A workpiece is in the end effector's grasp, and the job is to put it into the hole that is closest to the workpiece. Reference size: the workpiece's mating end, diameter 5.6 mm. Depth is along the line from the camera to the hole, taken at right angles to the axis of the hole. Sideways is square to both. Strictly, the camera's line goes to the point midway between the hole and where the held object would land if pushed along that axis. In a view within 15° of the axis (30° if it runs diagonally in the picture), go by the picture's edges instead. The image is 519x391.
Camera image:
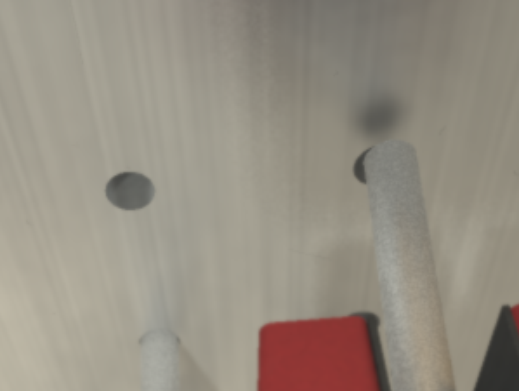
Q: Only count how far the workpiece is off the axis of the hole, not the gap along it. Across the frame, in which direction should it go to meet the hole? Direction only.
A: left
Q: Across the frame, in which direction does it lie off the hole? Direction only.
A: right
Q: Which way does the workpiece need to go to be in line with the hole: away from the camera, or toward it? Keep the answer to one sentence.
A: It needs to go away from the camera.
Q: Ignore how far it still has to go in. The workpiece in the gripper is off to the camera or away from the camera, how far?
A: To the camera, 4 mm.
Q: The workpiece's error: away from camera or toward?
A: Toward the camera.
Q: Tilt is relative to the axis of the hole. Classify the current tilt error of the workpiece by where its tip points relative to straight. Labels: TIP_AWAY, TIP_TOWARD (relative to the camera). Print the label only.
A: TIP_TOWARD
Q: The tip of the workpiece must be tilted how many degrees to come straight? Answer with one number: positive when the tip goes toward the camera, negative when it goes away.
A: -6°
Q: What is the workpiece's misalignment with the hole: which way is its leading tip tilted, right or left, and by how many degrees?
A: Right, 4 degrees
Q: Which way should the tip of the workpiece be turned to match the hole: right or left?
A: Left
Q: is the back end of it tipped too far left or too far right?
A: left
